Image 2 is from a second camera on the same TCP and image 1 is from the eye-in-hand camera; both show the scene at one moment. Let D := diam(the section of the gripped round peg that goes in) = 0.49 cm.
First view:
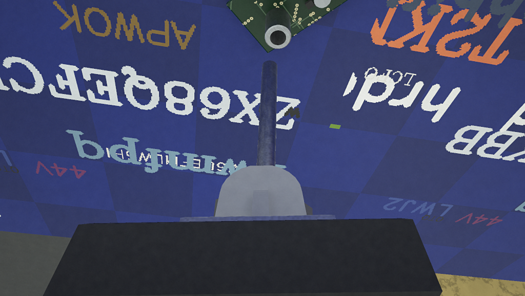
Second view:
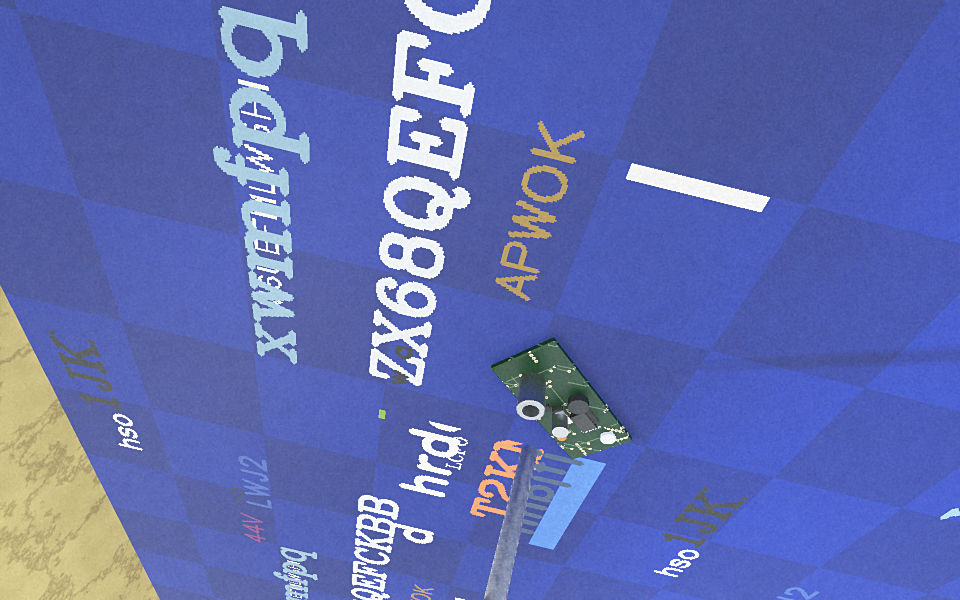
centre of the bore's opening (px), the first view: (278, 37)
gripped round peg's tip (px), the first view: (269, 66)
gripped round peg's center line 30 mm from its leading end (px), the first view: (266, 141)
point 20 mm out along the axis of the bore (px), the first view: (278, 70)
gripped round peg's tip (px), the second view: (529, 450)
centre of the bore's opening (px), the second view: (530, 411)
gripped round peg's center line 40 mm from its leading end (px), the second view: (497, 590)
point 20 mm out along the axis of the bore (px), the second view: (527, 462)
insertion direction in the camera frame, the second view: [0.13, -0.58, 0.81]
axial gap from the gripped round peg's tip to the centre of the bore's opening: 18 mm
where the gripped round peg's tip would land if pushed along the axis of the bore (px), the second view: (531, 405)
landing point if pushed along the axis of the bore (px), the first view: (270, 37)

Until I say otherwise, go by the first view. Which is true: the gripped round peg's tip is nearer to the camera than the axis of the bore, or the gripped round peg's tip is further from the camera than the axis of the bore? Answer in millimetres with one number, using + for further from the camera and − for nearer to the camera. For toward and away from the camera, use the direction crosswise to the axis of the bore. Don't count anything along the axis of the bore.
0

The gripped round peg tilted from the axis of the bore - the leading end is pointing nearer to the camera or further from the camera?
nearer

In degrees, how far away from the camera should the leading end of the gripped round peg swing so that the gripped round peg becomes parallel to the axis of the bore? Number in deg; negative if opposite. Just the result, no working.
+8

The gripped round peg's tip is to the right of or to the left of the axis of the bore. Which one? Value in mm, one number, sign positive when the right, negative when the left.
-3

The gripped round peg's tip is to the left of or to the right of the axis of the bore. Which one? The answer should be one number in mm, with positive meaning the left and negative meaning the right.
+3

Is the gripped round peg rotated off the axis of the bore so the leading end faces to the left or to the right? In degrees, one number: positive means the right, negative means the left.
+1
